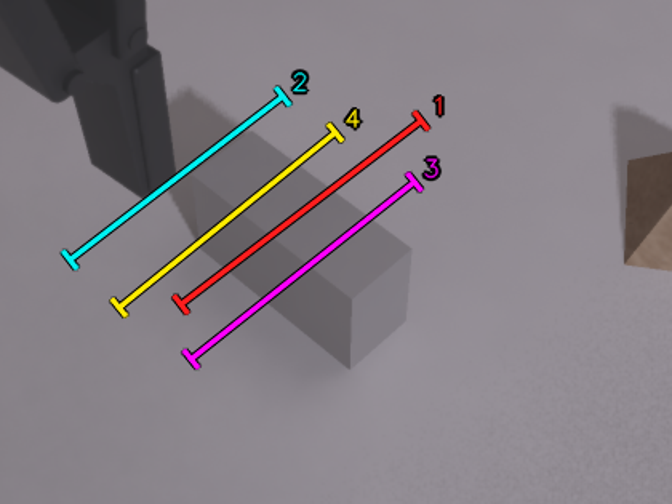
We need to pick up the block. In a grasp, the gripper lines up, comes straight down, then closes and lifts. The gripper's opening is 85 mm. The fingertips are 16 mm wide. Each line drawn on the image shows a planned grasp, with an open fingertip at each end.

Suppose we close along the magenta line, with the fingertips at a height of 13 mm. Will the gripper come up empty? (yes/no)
no
